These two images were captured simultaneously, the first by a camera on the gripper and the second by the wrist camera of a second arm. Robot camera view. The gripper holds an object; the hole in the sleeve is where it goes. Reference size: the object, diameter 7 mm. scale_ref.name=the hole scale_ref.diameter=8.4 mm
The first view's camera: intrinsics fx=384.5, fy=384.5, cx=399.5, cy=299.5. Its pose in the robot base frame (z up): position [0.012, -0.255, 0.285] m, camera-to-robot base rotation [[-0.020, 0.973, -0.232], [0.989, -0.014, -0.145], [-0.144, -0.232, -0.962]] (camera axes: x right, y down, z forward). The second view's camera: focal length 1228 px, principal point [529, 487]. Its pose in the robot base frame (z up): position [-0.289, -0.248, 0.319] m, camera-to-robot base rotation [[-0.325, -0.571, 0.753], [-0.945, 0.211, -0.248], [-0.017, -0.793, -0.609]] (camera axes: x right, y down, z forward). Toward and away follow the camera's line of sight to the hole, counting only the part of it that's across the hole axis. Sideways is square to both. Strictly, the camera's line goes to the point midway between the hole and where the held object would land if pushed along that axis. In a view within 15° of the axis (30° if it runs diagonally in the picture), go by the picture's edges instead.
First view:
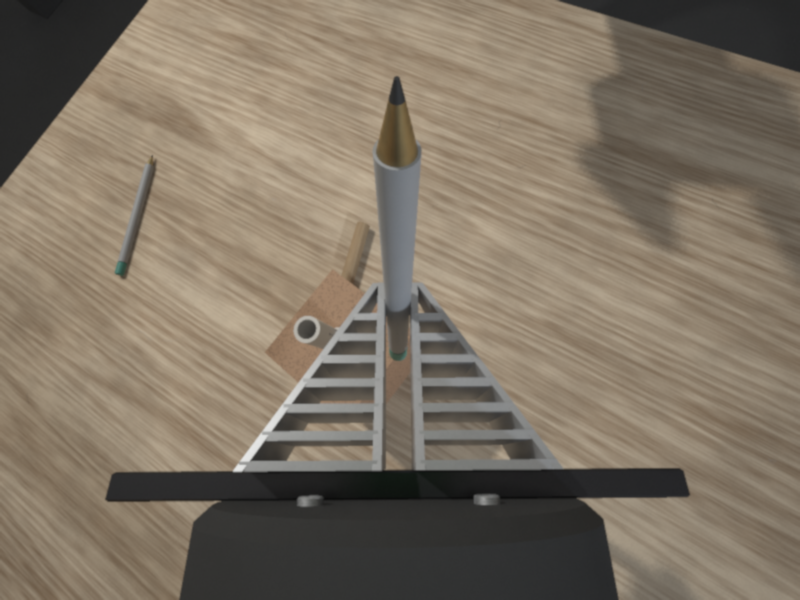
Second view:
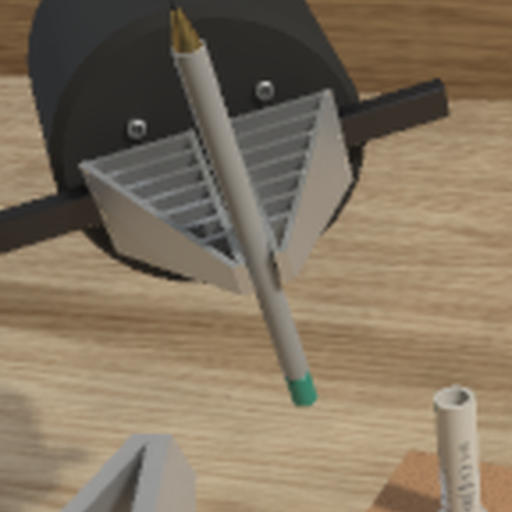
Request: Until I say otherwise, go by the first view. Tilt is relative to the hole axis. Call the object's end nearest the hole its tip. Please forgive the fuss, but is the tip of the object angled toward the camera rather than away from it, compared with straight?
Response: No

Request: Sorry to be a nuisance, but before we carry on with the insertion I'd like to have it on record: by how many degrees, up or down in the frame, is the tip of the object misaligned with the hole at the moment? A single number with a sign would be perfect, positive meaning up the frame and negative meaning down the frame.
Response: -13°

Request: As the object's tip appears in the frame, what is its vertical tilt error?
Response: Tip tilted down

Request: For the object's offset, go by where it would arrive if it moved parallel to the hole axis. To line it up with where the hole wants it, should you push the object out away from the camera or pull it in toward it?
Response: Push out

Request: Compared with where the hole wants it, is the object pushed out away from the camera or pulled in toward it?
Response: Pulled in
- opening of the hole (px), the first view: [306, 329]
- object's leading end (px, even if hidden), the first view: [398, 353]
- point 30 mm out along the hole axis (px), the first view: [274, 315]
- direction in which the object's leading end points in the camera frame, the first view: [0.00, 0.40, 0.92]
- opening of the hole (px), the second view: [454, 397]
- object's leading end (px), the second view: [305, 401]
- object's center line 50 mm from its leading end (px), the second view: [258, 257]
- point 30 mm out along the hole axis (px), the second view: [448, 301]
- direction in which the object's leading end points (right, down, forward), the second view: [0.09, 0.64, 0.76]
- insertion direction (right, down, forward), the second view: [0.02, 0.79, 0.61]
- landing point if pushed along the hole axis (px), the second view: [306, 406]
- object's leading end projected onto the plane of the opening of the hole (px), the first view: [398, 353]

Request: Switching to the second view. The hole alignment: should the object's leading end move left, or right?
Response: right

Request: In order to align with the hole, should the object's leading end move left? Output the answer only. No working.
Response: no

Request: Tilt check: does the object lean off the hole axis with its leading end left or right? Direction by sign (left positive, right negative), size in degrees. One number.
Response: -6
